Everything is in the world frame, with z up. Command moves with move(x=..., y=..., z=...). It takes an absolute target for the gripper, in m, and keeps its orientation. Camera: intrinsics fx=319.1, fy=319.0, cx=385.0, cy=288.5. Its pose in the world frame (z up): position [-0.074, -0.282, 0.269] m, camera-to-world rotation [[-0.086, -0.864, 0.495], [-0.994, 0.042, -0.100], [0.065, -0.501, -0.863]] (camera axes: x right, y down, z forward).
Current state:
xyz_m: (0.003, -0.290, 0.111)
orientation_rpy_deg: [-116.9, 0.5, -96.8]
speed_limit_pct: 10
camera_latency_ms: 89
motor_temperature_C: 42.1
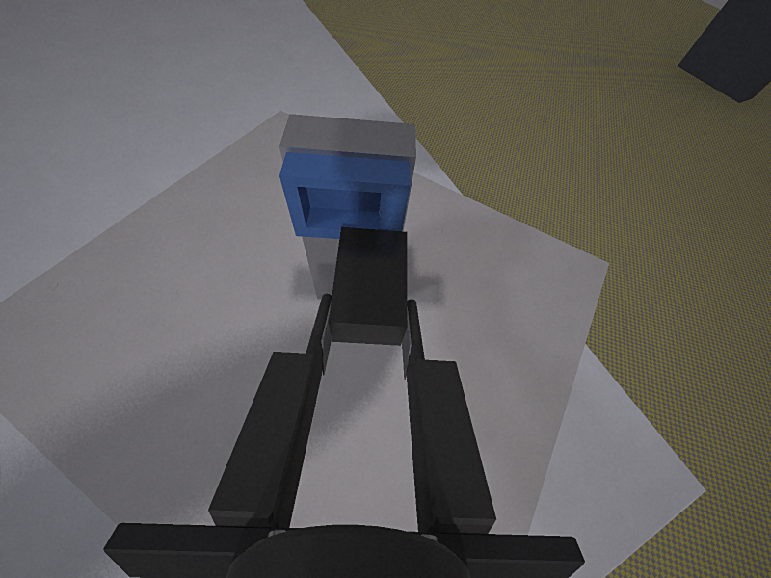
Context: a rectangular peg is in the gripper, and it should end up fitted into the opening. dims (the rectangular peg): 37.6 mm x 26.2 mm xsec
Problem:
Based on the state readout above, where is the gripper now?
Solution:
(0.003, -0.290, 0.111)
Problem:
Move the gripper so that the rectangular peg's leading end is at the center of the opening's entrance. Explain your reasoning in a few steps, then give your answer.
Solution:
Now at (0.003, -0.290, 0.111)
Move by (0.005, 0.018, 0.022)
x: 0.003 + 0.005 = 0.008
y: -0.290 + 0.018 = -0.272
z: 0.111 + 0.022 = 0.133
So: move(x=0.008, y=-0.272, z=0.133)
